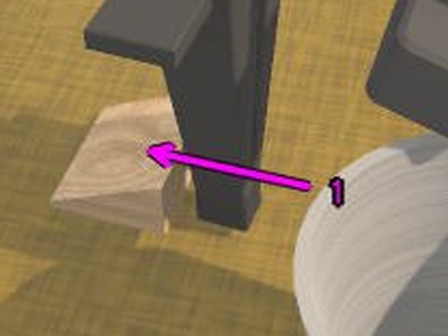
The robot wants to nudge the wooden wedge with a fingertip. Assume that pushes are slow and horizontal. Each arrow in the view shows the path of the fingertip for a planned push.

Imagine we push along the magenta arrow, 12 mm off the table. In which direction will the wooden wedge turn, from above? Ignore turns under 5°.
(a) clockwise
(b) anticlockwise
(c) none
c
